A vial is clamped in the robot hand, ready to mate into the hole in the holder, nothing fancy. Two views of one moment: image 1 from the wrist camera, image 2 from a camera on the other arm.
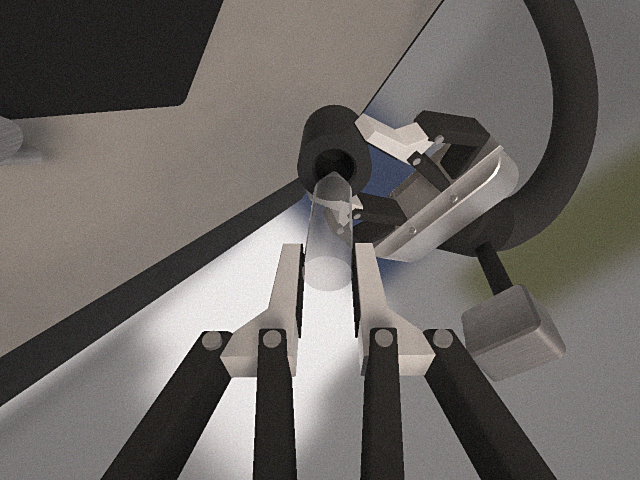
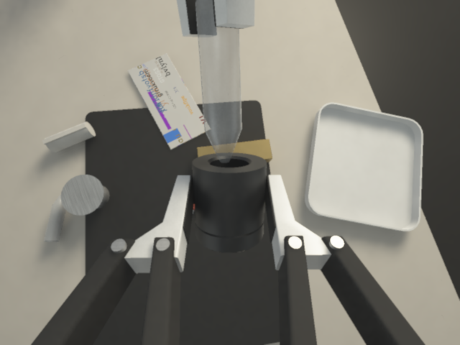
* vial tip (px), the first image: [334, 175]
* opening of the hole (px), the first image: [334, 169]
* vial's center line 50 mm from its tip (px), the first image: [328, 247]
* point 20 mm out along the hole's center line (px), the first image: [334, 192]
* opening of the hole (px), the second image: [229, 161]
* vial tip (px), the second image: [224, 161]
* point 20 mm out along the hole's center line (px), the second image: [229, 117]
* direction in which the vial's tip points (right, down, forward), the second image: [0.03, 0.96, 0.29]
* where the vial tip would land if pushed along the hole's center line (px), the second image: [224, 162]
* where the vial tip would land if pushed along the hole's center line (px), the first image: [334, 175]
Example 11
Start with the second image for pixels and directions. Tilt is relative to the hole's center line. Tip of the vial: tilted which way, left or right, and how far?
2° to the right
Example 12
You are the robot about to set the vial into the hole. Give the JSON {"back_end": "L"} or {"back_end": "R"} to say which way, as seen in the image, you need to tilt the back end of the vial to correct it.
{"back_end": "R"}
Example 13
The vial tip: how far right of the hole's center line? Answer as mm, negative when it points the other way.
-2
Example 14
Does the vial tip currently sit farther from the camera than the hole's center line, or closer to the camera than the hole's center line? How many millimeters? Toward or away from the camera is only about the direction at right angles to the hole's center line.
closer, 2 mm
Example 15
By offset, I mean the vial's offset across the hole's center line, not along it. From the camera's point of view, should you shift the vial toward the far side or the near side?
The far side
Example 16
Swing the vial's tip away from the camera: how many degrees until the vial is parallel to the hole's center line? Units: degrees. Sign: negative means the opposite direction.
1
